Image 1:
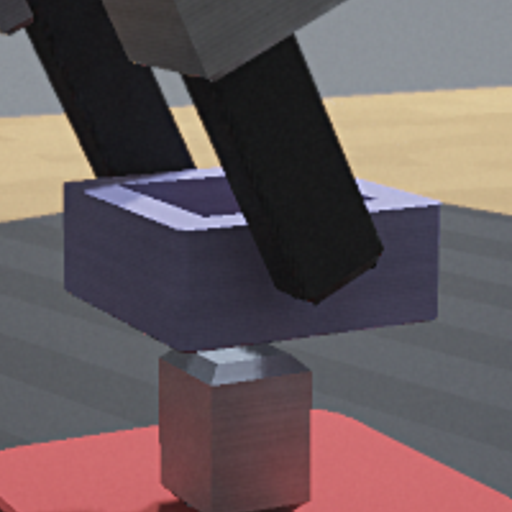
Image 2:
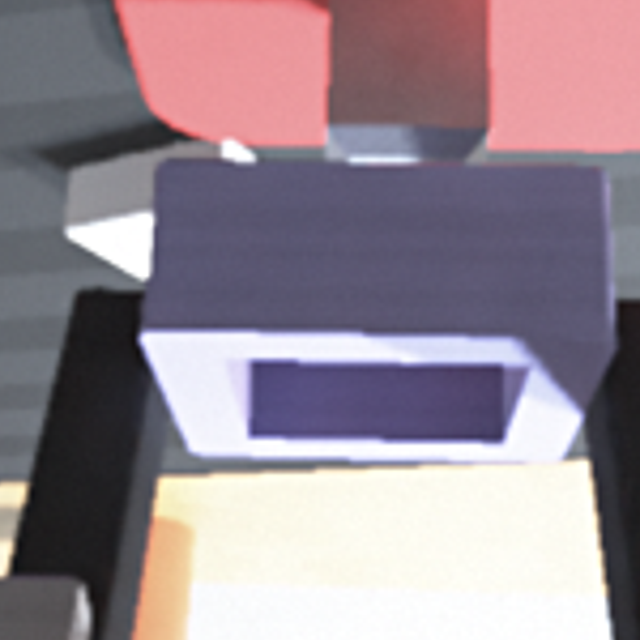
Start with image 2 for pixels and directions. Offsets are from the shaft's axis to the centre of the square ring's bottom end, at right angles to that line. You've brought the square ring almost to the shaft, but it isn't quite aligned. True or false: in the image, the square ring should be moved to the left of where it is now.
False

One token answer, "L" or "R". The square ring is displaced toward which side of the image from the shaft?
L
